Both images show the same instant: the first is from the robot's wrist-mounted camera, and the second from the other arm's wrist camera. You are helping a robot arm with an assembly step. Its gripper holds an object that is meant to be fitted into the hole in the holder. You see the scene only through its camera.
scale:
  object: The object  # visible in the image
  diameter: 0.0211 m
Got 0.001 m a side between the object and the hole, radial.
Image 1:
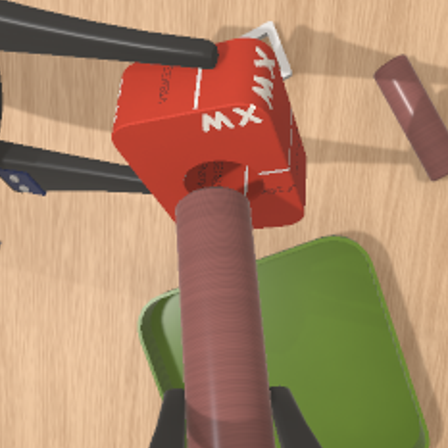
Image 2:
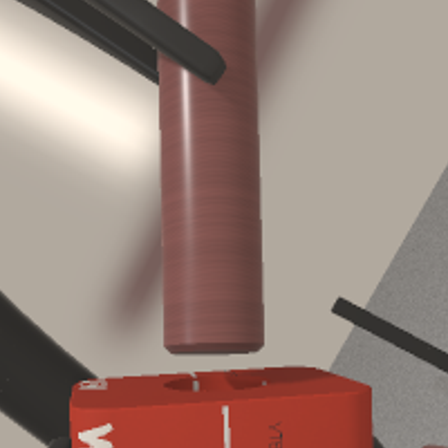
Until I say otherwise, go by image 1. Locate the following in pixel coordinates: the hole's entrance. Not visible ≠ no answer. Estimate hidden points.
[223, 185]
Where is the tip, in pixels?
[212, 204]
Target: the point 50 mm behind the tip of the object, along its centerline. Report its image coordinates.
[225, 377]
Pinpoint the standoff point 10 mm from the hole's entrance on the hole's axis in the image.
[220, 215]
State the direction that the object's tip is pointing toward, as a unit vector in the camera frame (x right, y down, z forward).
[-0.05, -0.94, 0.34]
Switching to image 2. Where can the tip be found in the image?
[214, 352]
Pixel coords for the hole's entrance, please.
[217, 382]
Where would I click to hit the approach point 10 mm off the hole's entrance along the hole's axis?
[215, 336]
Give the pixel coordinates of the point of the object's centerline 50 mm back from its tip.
[208, 117]
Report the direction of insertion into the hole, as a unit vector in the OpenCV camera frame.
[0.05, 0.99, 0.11]
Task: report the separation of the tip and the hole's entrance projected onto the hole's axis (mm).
6.7 mm
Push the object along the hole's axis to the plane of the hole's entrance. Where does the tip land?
[215, 384]
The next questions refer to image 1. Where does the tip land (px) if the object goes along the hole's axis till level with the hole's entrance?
[214, 184]
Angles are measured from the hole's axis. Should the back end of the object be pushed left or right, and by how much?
Left, 9°
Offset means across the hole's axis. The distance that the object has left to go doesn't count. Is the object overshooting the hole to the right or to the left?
left
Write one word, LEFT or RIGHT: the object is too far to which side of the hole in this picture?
LEFT
